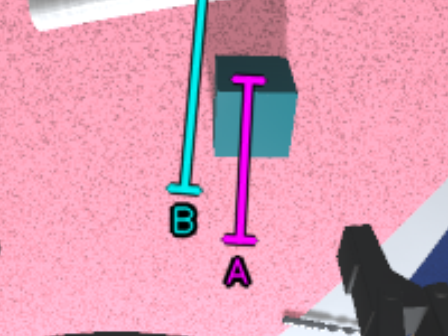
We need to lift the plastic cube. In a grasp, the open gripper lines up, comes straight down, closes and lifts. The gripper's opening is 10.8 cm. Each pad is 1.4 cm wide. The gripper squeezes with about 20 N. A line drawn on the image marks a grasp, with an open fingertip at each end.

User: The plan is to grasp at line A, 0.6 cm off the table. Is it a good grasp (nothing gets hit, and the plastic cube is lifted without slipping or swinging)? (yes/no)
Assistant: no
